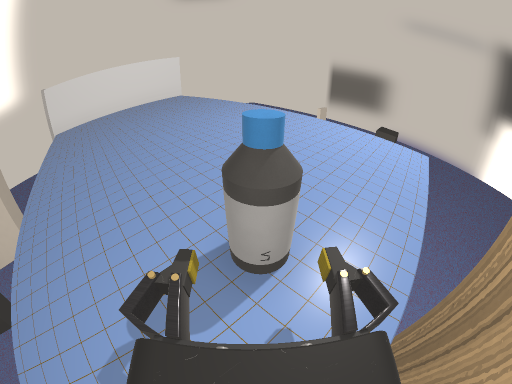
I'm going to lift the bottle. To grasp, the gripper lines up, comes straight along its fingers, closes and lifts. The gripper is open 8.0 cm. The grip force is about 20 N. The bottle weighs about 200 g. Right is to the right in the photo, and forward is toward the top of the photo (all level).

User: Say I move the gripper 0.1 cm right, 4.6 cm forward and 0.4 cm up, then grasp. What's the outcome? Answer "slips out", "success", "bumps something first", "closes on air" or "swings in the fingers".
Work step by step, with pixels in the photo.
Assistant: Open fingertips: (209, 207) and (308, 207)
Their height above the table: 5.8 cm
Way in: clear.
The fingers overlap it by 2.4 cm from their tips.
Width at the pads: 5.6 cm
Once gripped, the pads press on it about 15° from head-on.
Weight: about 200 g
Center of mass: (261, 207)
The pads can hold that.
Answer: success

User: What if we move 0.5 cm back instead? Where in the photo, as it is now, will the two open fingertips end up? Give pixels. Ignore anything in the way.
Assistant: (195, 262) and (321, 260)

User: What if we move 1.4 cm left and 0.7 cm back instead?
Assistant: (174, 263) and (300, 264)

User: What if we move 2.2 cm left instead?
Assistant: (166, 254) and (286, 256)

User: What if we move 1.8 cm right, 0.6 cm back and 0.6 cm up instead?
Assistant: (221, 259) and (348, 254)
